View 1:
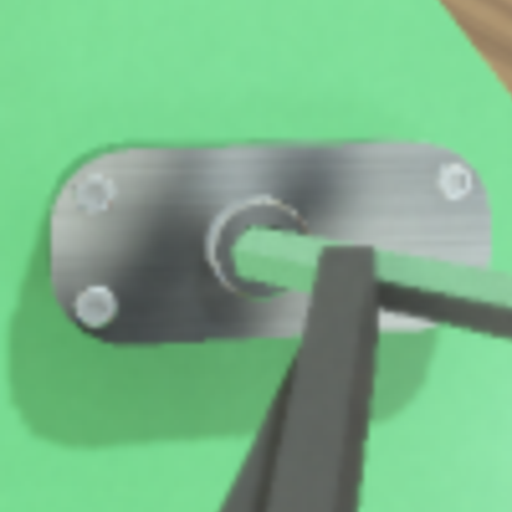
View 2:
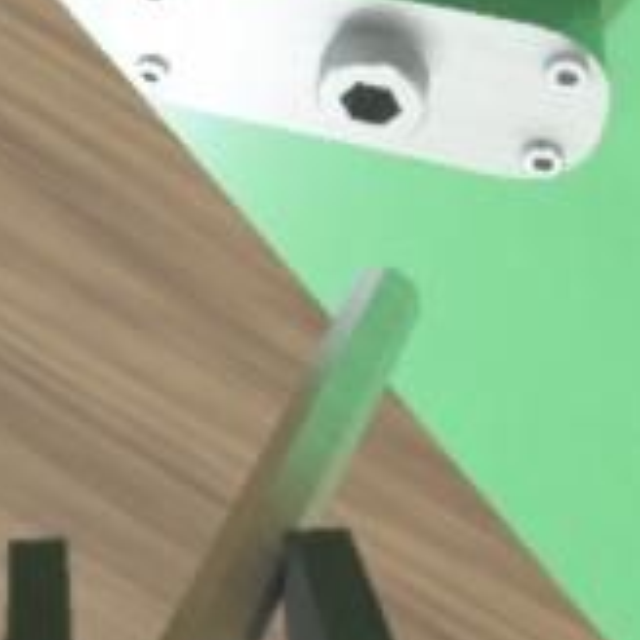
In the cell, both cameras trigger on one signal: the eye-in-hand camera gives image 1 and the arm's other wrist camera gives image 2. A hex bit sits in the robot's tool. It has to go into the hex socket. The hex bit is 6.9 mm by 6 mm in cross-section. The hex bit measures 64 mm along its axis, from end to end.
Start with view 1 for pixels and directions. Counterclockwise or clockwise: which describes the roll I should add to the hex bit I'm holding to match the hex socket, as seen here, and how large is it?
Counterclockwise, 14.8°.
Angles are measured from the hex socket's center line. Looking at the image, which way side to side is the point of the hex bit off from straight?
Left
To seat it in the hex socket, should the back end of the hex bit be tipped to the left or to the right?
left
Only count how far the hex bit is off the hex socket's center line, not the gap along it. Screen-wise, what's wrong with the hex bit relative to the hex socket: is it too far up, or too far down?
It's too far up on the screen.
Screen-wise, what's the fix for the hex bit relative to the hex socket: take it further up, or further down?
Take it further down on the screen.
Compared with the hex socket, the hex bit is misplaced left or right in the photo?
Left
